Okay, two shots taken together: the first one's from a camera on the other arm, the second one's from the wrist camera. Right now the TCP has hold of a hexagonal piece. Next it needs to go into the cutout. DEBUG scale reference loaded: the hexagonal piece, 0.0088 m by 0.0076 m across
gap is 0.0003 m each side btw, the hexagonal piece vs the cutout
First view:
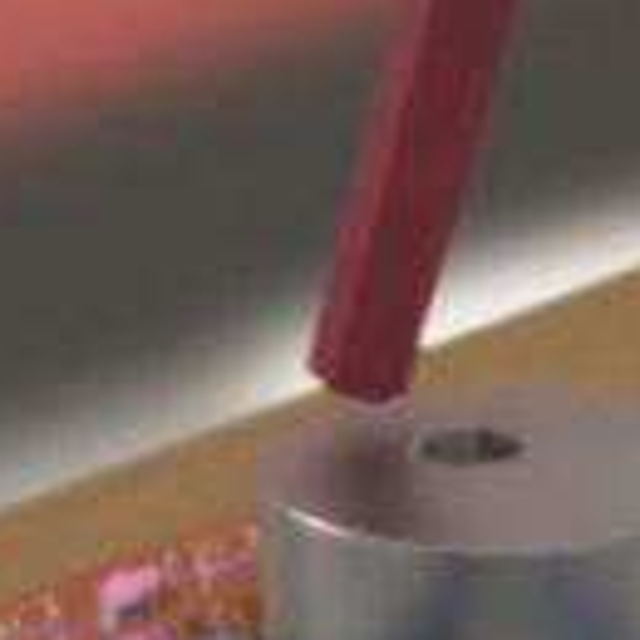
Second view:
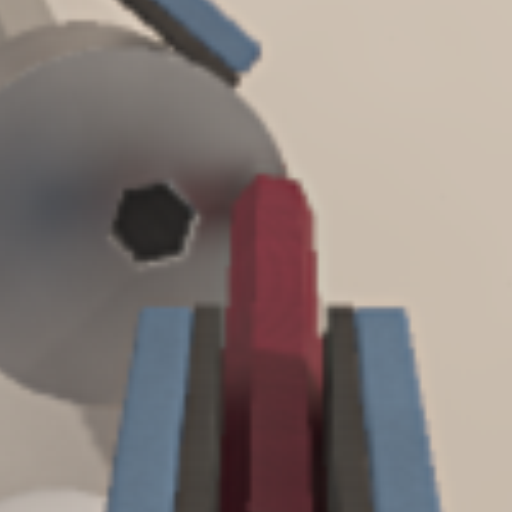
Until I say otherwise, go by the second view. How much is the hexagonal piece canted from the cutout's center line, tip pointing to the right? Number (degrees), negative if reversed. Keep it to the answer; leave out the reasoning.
12
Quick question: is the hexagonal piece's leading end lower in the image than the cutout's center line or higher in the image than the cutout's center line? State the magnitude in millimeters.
Higher, 1.8 mm
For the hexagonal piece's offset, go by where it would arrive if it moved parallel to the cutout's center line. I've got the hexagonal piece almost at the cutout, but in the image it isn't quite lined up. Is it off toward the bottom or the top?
top
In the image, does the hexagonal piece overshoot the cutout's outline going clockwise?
Yes.
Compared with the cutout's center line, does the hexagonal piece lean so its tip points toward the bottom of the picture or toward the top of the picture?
Up
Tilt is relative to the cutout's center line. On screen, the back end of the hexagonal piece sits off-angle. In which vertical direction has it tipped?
Down
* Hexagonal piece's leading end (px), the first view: [354, 386]
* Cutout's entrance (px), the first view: [469, 446]
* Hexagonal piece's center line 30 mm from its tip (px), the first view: [451, 28]
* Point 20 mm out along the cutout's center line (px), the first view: [466, 193]
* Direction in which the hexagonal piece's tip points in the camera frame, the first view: [-0.28, 0.88, 0.38]
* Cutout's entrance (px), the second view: [153, 224]
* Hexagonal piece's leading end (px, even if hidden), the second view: [273, 207]
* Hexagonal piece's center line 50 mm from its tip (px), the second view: [273, 448]
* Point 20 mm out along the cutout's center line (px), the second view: [183, 266]
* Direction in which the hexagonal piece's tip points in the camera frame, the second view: [-0.02, -0.38, 0.92]
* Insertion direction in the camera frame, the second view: [-0.24, -0.19, 0.95]
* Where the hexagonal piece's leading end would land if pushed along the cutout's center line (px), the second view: [268, 202]
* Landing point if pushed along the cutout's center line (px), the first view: [355, 416]
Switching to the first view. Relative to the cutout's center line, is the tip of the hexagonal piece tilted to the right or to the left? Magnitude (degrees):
Left, 17 deg
